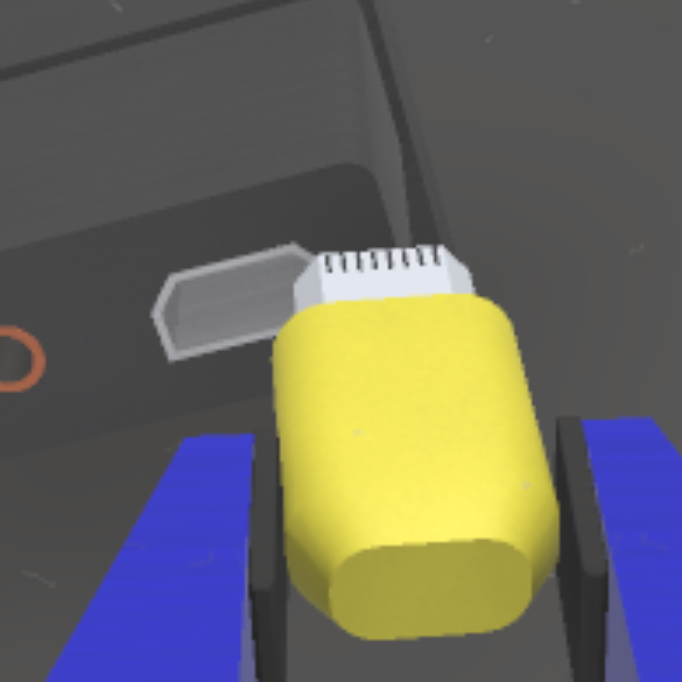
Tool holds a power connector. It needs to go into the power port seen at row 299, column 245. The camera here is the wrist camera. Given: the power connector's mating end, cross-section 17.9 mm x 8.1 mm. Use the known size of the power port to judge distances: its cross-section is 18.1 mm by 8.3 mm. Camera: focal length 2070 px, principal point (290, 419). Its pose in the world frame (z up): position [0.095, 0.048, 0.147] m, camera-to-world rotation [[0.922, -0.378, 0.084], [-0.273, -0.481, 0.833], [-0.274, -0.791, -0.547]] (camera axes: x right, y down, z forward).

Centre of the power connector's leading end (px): (381, 283)
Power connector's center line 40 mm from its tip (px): (420, 523)
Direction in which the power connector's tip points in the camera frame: [-0.05, -0.57, 0.82]
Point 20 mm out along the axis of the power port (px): (243, 406)
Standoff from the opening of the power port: 6.1 mm
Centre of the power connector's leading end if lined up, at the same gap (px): (244, 330)
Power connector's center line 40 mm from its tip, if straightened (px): (402, 522)
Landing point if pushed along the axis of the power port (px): (378, 253)
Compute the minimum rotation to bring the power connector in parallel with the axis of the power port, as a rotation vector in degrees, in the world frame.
[-1, 0, -2]
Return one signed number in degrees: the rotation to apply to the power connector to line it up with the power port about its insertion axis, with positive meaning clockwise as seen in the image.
-13
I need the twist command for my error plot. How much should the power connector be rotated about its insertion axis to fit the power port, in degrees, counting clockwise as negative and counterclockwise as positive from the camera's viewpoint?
13°
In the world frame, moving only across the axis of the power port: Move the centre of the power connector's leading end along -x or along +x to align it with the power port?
-x
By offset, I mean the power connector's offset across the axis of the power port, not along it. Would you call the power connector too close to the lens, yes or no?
Yes
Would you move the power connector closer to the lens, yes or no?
No
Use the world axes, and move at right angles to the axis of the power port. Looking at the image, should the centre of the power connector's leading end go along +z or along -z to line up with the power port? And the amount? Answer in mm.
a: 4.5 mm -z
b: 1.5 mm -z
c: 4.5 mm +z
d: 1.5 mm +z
b
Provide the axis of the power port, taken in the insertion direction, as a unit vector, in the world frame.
[0.28, 0.96, 0.00]
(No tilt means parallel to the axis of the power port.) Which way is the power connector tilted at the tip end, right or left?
Left
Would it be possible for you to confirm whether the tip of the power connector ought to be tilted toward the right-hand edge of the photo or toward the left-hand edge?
It ought to be tilted toward the right-hand edge.
